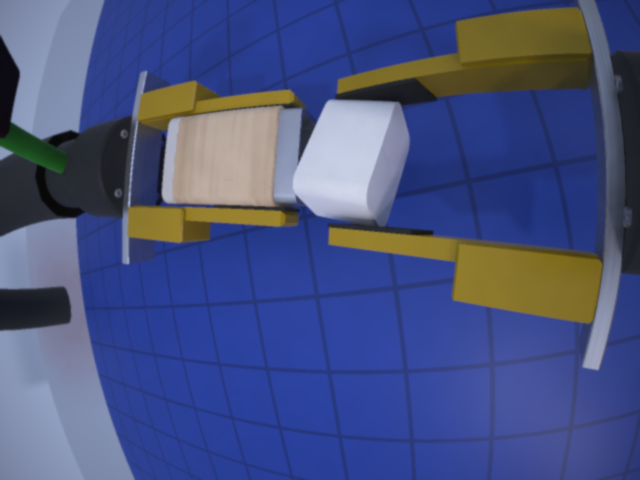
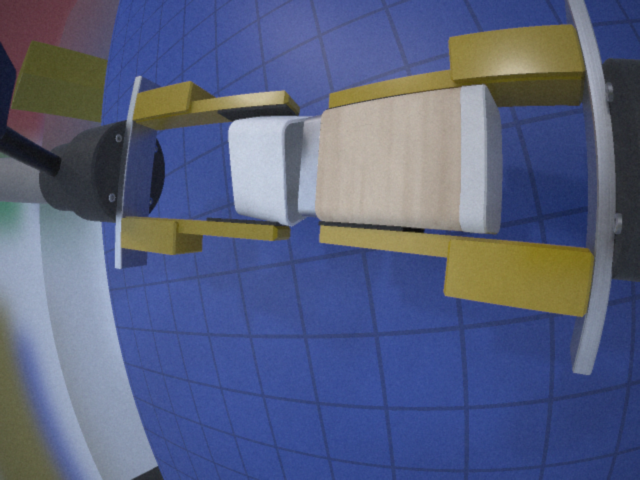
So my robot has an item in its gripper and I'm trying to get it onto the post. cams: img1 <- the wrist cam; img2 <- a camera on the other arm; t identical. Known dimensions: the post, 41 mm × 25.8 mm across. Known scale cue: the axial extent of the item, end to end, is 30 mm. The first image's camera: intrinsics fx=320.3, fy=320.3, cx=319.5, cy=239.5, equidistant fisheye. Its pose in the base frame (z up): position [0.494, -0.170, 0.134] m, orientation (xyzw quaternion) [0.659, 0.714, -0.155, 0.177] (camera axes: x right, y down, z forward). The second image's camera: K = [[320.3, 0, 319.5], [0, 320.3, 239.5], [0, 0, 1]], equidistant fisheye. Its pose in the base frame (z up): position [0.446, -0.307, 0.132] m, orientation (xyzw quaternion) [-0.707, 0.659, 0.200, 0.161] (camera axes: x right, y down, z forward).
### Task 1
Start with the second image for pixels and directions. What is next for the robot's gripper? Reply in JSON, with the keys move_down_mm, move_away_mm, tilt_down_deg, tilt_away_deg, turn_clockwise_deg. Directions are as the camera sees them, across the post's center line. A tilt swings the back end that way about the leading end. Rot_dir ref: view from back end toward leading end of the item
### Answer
{"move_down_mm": 0.3, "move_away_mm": 2.3, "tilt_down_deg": 10, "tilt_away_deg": 11, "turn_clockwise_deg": -21}

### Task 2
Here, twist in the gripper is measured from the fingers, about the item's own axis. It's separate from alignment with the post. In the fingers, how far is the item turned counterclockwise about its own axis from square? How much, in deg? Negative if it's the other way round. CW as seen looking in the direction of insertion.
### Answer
-22

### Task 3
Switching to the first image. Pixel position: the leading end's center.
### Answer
(325, 157)

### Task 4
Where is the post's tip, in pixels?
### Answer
(308, 158)

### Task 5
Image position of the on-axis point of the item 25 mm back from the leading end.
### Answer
(380, 164)

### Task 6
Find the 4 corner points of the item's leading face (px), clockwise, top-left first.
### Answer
(329, 93), (352, 136), (320, 219), (288, 187)

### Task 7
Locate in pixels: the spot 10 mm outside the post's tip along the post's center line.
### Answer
(330, 158)

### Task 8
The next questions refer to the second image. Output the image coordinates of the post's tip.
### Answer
(322, 169)

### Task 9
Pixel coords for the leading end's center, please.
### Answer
(304, 170)

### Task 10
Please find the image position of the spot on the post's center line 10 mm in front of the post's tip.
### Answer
(305, 170)

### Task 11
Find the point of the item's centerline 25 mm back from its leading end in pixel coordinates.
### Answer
(260, 165)

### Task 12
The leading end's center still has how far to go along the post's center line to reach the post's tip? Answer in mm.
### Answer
8 mm

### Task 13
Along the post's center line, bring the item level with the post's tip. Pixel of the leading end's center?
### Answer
(318, 169)

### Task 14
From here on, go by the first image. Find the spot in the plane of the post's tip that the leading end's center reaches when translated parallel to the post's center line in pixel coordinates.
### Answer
(306, 157)
